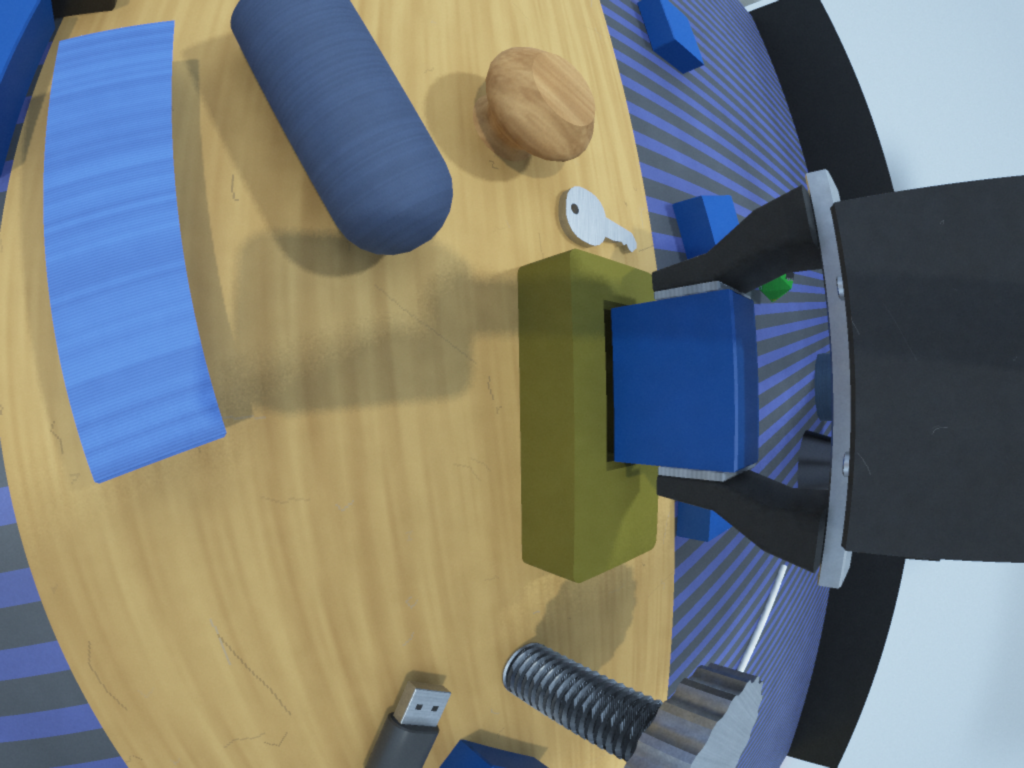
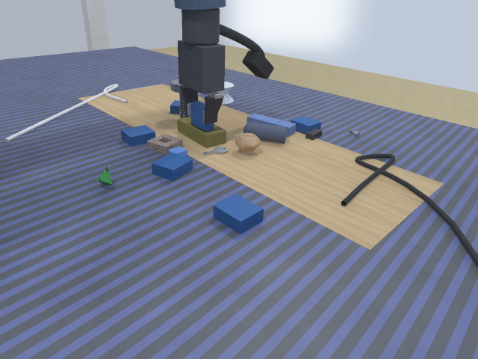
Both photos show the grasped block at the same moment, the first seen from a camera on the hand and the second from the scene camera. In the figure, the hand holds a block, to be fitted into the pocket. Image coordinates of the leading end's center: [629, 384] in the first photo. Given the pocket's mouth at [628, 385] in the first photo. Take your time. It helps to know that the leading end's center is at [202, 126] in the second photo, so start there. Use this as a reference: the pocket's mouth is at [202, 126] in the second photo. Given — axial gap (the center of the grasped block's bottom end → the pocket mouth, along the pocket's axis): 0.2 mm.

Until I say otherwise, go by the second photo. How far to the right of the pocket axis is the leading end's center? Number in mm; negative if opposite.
0.0
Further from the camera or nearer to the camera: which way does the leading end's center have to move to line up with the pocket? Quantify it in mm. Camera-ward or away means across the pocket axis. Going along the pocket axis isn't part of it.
Further, 0.1 mm
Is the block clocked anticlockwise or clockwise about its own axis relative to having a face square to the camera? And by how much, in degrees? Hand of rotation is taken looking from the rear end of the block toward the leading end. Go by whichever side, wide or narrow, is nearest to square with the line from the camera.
Anticlockwise, 34°
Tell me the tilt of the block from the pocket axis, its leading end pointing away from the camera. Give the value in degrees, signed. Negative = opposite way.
0
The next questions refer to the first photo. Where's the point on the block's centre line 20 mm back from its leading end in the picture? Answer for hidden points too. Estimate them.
[690, 382]
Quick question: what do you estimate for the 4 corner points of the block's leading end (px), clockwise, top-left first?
[610, 311], [641, 317], [644, 452], [614, 458]
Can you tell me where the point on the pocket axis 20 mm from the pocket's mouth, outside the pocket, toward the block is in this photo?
[689, 383]
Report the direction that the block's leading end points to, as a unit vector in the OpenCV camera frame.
[-0.64, 0.03, 0.77]
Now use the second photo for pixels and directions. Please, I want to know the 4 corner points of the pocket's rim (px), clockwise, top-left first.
[190, 123], [199, 121], [214, 129], [205, 131]
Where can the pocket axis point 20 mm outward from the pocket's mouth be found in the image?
[202, 114]
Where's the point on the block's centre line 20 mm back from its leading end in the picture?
[202, 114]
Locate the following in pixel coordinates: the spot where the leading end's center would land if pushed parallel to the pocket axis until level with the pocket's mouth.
[202, 126]
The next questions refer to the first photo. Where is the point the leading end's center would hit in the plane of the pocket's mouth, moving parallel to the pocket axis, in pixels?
[628, 384]
